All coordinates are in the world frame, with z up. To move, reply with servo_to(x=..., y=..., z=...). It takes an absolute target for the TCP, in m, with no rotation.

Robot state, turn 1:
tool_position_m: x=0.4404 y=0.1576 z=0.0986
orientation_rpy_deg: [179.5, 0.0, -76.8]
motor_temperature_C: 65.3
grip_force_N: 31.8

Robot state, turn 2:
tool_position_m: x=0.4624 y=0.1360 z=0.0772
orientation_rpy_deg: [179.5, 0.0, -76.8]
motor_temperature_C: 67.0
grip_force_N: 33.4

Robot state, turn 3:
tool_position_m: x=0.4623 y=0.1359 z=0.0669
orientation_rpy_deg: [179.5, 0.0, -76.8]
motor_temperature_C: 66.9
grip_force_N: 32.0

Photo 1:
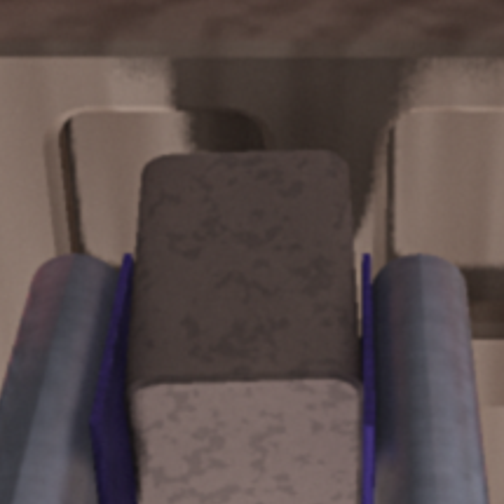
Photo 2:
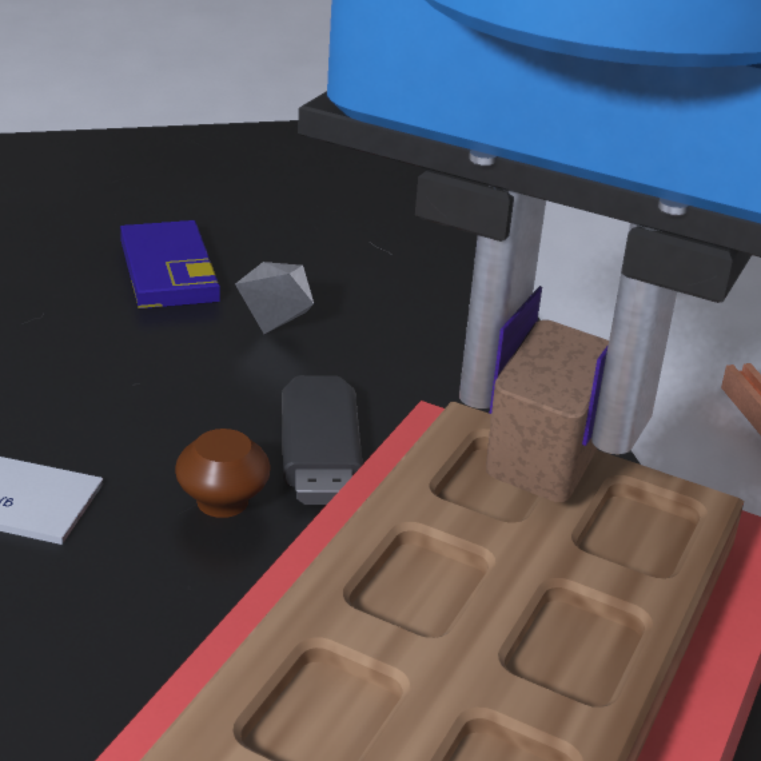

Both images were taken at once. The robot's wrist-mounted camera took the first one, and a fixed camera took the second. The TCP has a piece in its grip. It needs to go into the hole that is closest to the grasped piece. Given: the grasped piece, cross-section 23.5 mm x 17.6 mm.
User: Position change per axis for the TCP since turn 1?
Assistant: x=0.0219 y=-0.0217 z=-0.0317
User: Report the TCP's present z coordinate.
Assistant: 0.0669
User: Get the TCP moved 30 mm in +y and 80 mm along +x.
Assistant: servo_to(x=0.5423, y=0.1659, z=0.0669)
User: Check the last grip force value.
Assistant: 32.0 N
